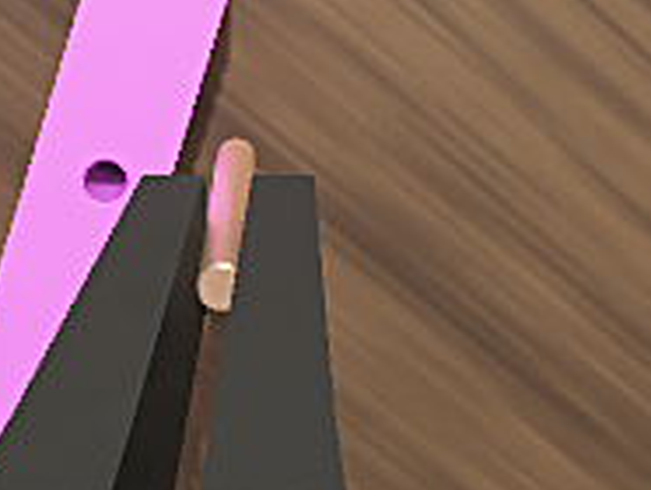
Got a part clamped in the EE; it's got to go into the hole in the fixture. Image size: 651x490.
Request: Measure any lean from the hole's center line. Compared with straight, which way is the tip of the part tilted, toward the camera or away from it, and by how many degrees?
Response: Toward the camera, 5°
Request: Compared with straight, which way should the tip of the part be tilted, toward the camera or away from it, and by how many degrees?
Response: Away from the camera, 5°
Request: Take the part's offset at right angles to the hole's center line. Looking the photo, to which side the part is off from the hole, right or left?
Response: Right
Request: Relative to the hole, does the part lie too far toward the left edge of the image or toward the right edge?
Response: It lies too far toward the right edge.
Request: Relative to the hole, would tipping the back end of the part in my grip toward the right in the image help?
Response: Yes
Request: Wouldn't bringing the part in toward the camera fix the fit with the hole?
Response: No
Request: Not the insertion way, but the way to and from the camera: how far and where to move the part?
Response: 8.3 mm farther from the camera
